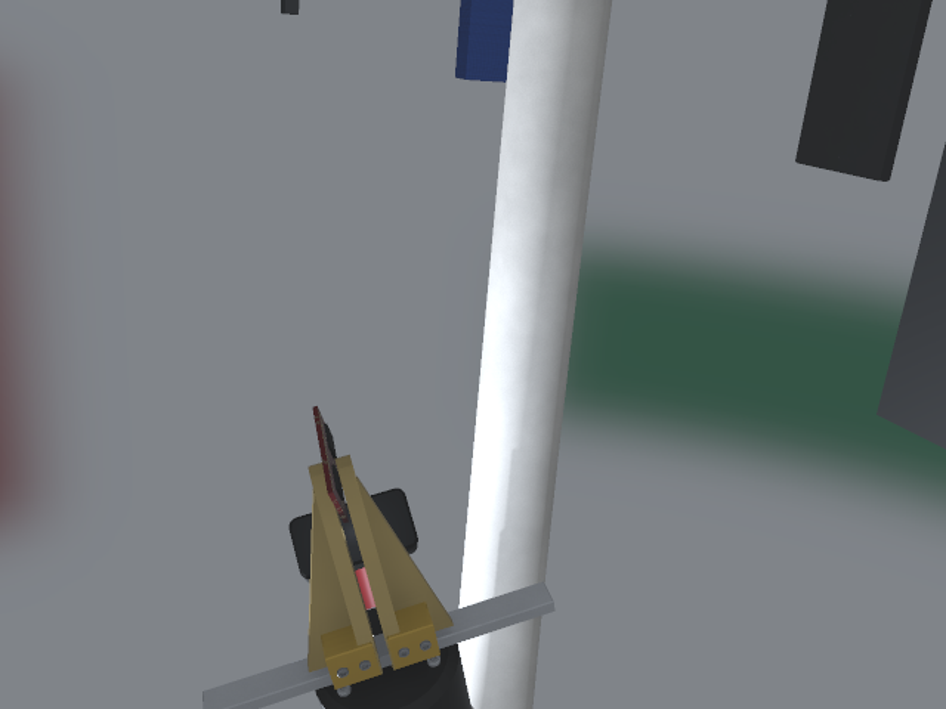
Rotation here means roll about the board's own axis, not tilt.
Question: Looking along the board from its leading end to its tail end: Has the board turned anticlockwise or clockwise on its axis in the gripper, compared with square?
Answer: Clockwise
